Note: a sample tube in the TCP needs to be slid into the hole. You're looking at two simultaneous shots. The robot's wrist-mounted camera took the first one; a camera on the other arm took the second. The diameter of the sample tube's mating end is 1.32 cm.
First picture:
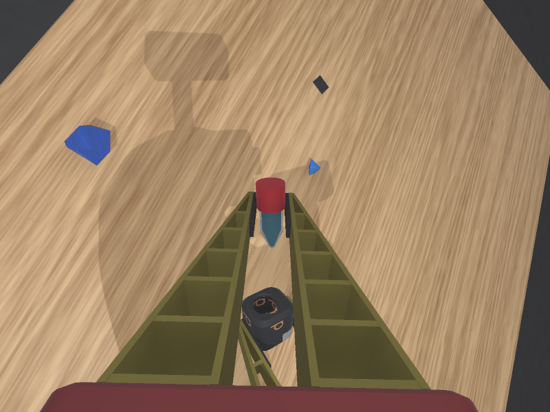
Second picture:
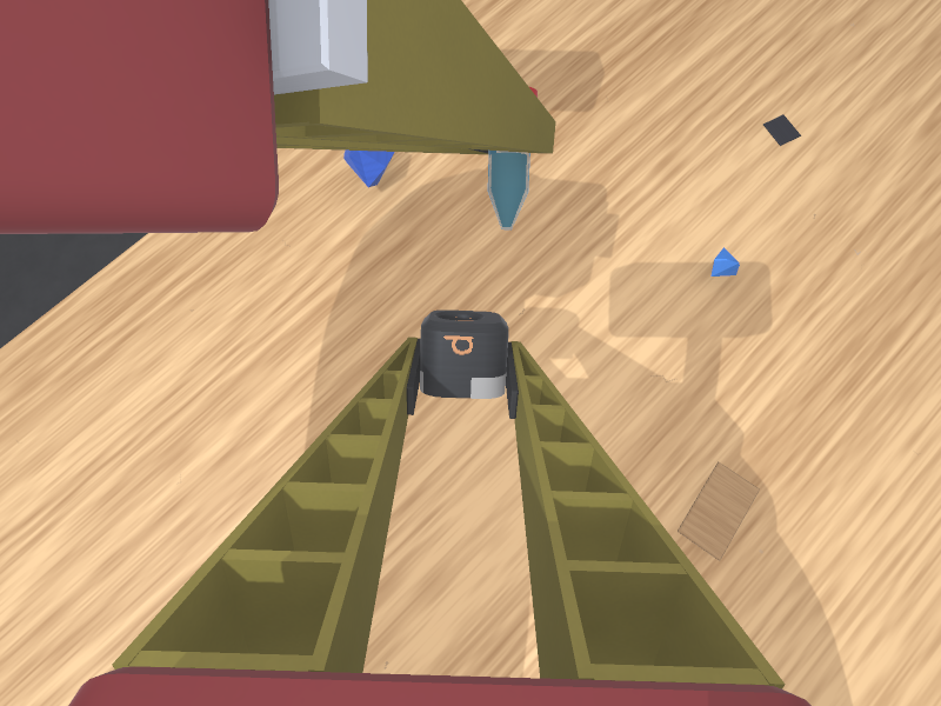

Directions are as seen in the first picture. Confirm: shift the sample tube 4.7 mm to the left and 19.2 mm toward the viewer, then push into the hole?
Yes. It's already straight, so go ahead.
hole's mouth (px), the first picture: (264, 303)
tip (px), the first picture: (272, 246)
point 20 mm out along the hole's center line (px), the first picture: (263, 277)
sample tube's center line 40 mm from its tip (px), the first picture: (270, 185)
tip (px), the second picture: (506, 229)
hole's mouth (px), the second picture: (459, 315)
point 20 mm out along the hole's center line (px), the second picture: (461, 251)
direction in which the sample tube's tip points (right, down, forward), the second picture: [-0.02, 0.97, 0.23]
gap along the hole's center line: 26.8 mm
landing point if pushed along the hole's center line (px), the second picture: (501, 309)
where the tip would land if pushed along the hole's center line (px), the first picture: (271, 279)
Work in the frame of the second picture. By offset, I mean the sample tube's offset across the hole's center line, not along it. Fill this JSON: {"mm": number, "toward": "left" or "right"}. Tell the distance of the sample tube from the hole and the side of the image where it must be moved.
{"mm": 13.9, "toward": "left"}
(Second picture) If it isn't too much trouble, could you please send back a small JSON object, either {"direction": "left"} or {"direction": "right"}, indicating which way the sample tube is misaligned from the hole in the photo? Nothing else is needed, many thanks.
{"direction": "right"}
